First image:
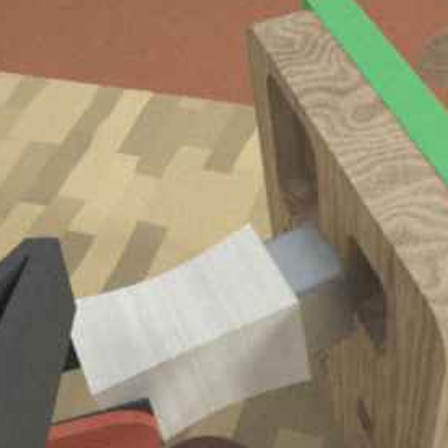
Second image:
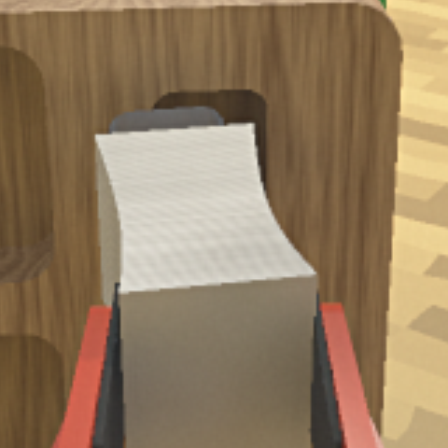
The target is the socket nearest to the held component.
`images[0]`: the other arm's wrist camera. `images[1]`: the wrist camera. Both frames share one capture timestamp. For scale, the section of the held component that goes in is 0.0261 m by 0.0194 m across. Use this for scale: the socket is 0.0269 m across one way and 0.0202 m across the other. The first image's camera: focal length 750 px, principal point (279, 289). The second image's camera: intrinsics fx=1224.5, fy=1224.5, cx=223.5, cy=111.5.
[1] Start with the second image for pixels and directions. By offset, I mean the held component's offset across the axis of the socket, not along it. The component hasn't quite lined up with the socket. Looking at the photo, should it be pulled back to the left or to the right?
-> It should be pulled back to the right.
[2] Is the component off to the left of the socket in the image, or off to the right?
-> It's off to the left.
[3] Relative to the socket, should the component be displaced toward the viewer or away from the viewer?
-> Away from the viewer
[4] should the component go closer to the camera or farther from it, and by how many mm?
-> farther from the camera, 0.9 mm
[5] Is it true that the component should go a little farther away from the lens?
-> Yes
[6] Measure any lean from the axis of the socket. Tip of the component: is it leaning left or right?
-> Left.
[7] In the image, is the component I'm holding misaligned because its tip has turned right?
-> No
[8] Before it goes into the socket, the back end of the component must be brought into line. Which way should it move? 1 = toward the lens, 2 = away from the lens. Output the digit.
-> 1
